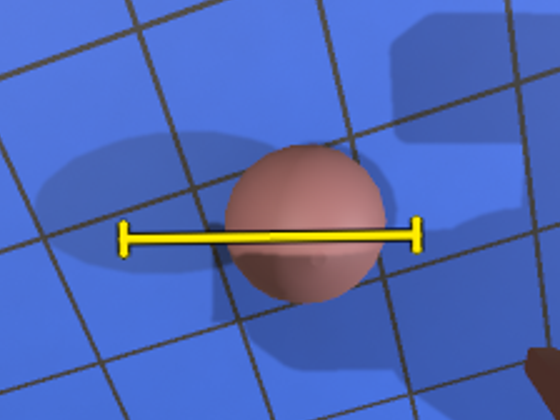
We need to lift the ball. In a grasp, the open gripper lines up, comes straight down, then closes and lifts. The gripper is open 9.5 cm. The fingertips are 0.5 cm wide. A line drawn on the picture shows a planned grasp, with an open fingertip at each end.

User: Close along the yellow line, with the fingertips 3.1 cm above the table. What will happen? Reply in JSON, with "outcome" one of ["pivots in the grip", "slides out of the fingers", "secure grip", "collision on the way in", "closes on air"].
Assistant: {"outcome": "secure grip"}
